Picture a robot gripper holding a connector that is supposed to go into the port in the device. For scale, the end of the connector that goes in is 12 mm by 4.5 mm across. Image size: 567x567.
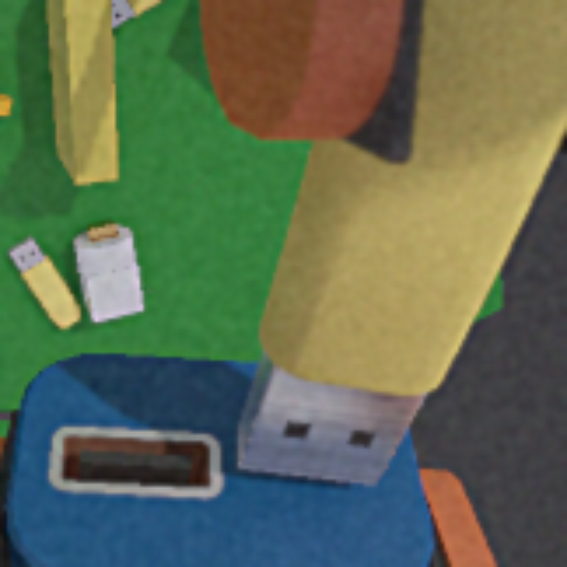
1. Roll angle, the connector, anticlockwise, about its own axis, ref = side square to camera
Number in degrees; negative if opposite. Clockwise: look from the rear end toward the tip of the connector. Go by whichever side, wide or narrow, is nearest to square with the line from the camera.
23
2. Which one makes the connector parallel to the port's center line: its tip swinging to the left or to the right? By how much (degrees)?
right, 3°
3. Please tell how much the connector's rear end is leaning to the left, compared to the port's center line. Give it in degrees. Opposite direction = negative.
-3
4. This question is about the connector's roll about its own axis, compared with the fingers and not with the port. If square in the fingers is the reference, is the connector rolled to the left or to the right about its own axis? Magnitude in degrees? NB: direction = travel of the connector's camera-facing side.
left, 17°
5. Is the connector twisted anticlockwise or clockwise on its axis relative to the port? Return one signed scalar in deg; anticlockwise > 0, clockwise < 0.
-3
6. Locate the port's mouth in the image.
(136, 461)
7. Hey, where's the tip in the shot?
(306, 457)
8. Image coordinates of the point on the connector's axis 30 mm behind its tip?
(434, 144)
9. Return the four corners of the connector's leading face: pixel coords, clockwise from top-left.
(236, 428), (369, 445), (376, 487), (238, 470)
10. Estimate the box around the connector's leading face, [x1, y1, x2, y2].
[236, 428, 376, 487]
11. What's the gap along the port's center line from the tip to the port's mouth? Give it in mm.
2.4 mm
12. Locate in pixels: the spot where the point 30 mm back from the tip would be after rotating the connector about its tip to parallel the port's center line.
(412, 140)
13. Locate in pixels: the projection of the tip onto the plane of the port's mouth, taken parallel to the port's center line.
(300, 475)
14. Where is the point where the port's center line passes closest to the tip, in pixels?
(138, 443)
